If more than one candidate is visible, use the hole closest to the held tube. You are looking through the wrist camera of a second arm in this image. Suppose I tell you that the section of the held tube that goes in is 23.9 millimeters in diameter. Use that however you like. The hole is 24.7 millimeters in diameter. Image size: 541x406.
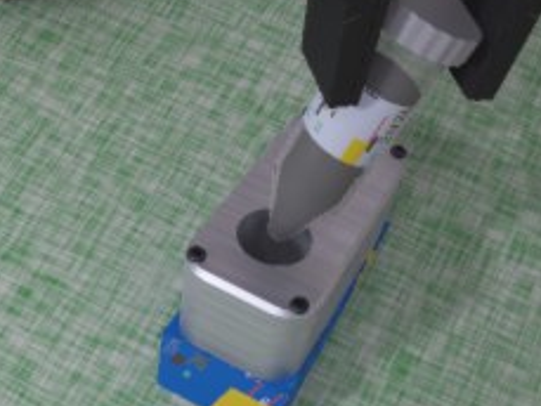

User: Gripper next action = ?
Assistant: Swing the held tube's back end 17 degrees left and 8 degrees closer to the camera, pivoting on its tip. Shift the held tube 1 mm farther from the camera. Then push it straight in.
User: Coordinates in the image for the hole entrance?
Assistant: (274, 236)
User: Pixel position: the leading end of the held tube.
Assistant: (276, 234)
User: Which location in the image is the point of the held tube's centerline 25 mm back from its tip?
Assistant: (315, 175)
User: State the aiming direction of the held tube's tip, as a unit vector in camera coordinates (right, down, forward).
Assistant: [-0.43, 0.55, 0.72]
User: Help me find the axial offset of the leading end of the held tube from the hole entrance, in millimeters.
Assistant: 2
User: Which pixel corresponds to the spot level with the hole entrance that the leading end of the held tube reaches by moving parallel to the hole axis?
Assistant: (275, 239)
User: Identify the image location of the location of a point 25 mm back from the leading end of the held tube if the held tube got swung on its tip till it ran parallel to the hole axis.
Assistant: (290, 173)
